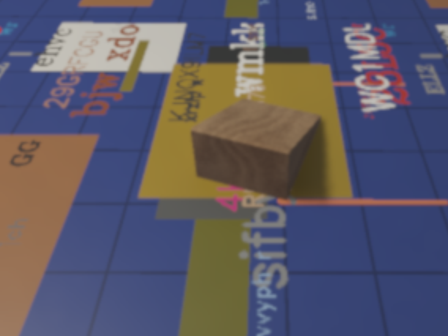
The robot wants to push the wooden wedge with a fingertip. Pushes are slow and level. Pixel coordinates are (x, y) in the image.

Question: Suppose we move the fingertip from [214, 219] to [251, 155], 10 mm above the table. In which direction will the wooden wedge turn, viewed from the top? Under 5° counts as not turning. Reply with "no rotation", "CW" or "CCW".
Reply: no rotation
